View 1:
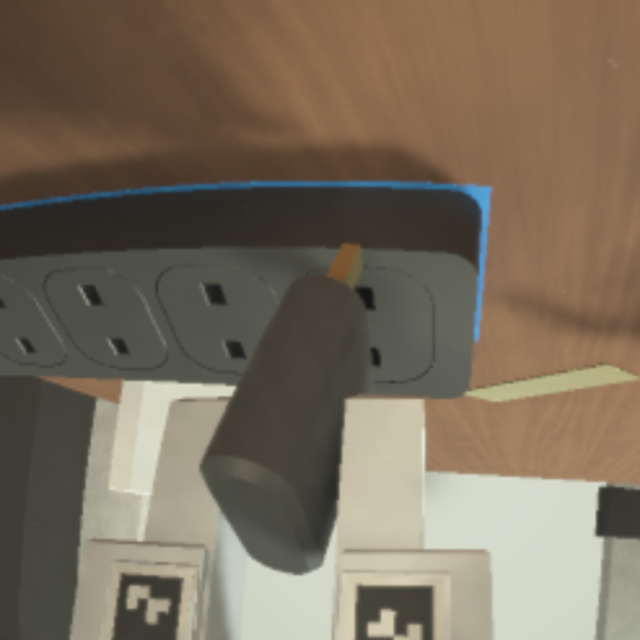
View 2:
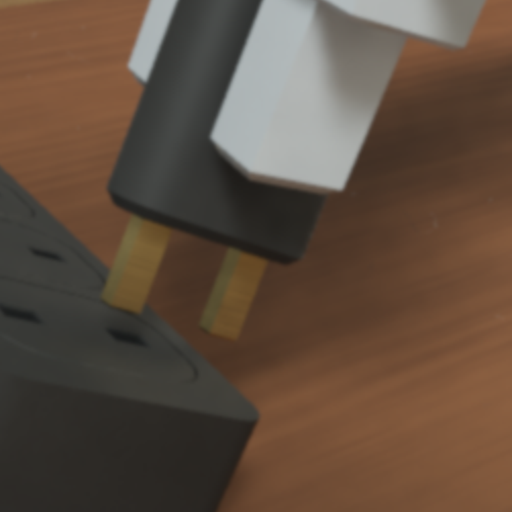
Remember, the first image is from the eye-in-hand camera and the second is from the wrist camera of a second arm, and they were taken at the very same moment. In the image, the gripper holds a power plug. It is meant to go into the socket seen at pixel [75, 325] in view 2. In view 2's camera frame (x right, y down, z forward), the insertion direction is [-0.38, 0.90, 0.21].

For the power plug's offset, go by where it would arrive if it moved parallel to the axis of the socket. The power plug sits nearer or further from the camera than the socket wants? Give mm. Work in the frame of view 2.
Further, 9.7 mm.
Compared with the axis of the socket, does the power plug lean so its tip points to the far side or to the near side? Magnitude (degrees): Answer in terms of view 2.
Near side, 6 degrees
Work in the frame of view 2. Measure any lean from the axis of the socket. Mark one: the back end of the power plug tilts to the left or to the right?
left
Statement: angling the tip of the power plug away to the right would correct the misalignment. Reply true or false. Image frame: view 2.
false
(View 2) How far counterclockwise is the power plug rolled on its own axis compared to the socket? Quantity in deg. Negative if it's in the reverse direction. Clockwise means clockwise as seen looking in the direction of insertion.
0
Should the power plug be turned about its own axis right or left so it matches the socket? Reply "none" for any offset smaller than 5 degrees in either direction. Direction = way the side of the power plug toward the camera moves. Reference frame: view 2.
none
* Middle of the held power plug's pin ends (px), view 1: x=357, y=291
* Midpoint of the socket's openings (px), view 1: x=366, y=329
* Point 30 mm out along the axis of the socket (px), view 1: x=346, y=426
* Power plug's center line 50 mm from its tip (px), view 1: x=282, y=476
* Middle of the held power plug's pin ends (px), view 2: x=169, y=322
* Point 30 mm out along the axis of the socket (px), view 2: x=142, y=166
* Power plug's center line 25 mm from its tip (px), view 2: x=219, y=191
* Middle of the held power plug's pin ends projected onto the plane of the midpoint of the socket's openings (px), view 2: x=159, y=344
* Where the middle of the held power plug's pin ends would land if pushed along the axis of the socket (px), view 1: x=361, y=278
